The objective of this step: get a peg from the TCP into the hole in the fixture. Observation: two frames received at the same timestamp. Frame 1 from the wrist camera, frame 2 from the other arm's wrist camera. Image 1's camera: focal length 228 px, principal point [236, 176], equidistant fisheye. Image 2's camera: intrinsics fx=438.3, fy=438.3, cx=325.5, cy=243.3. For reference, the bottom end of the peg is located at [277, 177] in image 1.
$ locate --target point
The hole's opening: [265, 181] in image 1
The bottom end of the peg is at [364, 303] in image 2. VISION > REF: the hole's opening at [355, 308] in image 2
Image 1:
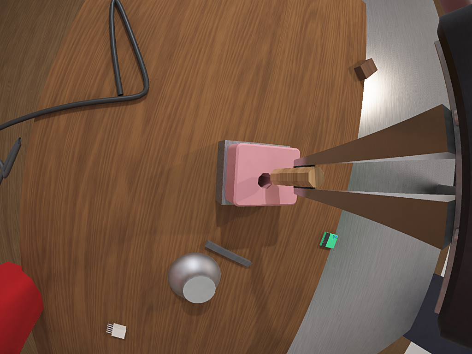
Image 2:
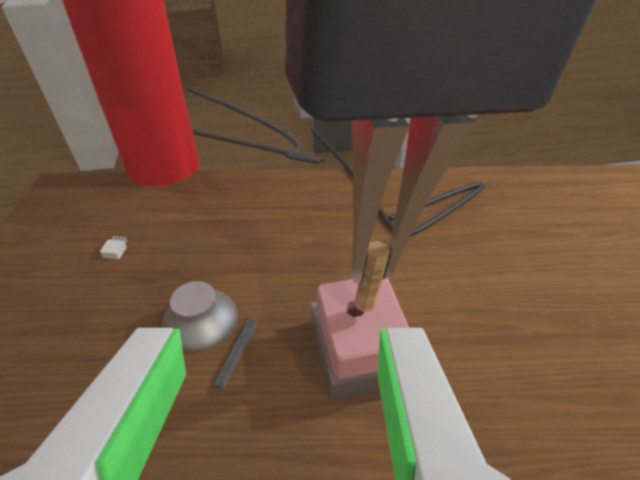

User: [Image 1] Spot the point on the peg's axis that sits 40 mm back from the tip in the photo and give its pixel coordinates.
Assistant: [307, 177]
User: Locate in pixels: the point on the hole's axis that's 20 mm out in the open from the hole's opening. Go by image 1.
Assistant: [277, 183]
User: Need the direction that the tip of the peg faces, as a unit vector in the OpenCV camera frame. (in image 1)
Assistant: [-0.34, 0.00, 0.94]
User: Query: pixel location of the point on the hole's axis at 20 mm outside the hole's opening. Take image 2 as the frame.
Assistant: [356, 289]
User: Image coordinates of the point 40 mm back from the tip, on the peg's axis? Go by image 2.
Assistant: [375, 260]
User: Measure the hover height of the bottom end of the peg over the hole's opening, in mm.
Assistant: 10.5 mm
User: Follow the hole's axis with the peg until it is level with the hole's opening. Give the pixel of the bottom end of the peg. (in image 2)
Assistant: [364, 313]
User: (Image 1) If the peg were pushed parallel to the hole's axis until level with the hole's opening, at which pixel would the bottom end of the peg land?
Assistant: [271, 175]
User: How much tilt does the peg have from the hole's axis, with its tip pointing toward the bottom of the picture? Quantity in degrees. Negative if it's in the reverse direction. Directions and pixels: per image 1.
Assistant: +5
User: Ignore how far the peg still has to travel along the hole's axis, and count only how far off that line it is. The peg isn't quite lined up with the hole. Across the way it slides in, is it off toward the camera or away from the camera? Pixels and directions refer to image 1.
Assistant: away
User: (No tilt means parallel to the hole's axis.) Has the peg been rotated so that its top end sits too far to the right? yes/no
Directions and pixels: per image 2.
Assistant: yes
